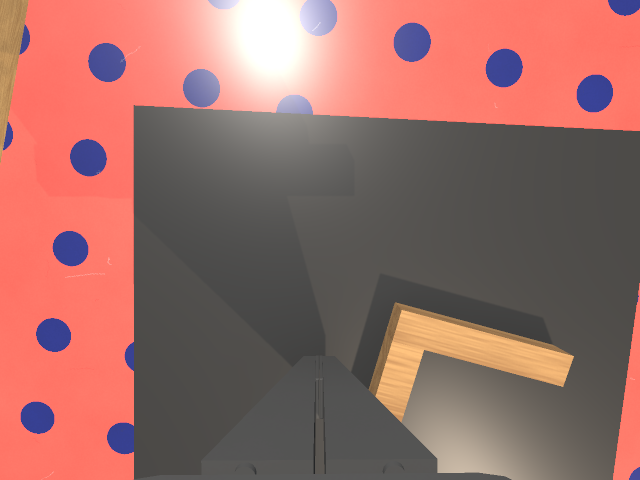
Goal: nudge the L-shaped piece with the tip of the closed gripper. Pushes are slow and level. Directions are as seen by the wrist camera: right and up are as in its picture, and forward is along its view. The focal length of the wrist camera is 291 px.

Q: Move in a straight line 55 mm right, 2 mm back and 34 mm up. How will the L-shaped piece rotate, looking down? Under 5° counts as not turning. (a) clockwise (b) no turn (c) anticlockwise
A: a

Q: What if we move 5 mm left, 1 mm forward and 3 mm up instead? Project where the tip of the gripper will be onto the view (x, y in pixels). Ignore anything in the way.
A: [309, 364]

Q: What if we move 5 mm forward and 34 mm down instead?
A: [319, 437]
